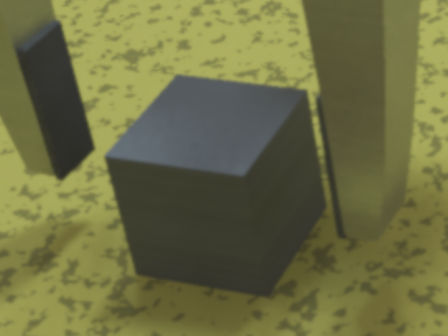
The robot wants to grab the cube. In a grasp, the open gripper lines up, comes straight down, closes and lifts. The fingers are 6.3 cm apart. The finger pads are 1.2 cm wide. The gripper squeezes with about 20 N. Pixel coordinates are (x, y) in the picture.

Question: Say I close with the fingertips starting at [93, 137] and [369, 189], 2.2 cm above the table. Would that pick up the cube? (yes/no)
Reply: yes
